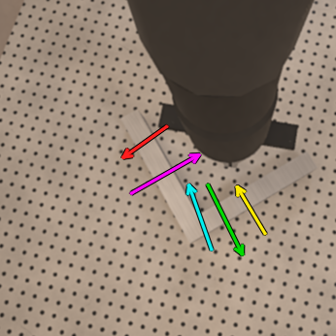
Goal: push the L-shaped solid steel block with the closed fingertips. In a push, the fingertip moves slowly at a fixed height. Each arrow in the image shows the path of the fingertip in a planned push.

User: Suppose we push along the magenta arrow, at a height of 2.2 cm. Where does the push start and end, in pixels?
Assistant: From (131, 193) to (198, 154)

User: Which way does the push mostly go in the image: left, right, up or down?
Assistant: right

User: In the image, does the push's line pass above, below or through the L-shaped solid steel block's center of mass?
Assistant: Above it

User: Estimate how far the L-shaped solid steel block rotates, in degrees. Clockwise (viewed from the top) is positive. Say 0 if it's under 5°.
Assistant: 24
